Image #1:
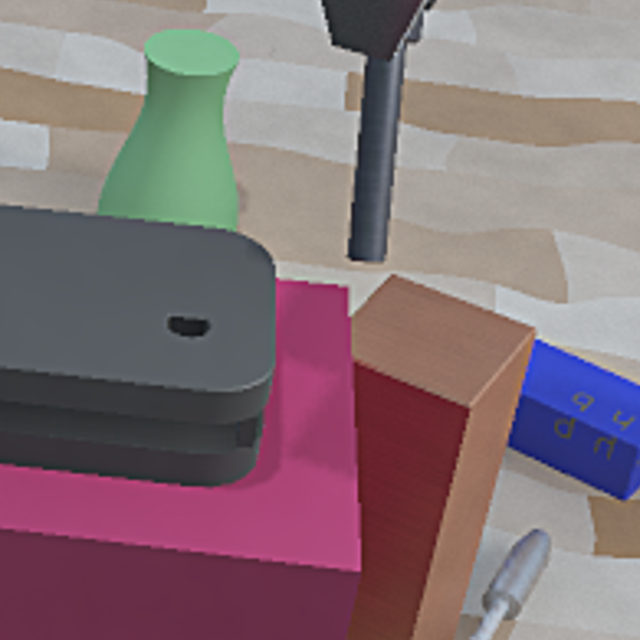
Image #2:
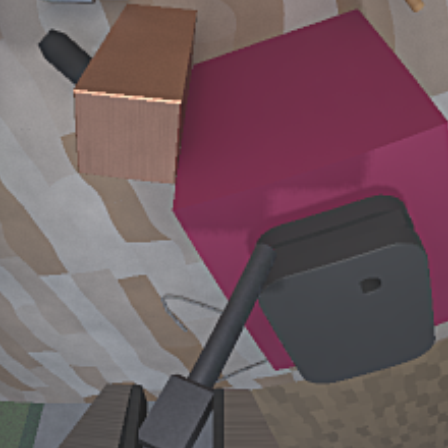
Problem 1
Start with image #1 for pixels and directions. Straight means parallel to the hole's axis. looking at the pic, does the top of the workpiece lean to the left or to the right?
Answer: left
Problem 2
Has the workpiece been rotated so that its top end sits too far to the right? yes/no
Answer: no
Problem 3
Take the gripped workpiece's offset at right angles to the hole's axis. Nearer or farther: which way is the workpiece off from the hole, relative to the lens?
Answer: Farther
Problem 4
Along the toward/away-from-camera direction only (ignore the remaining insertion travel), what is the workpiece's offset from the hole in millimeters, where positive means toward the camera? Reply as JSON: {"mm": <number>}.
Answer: {"mm": -27}
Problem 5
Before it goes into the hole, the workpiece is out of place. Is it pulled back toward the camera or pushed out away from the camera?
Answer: Pushed out
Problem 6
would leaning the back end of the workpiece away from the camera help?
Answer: no
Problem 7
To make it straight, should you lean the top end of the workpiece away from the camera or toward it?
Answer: toward
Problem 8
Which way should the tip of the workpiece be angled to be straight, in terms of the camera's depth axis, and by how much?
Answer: Away from the camera, 27°
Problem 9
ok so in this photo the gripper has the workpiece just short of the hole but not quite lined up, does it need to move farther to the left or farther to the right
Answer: farther to the left
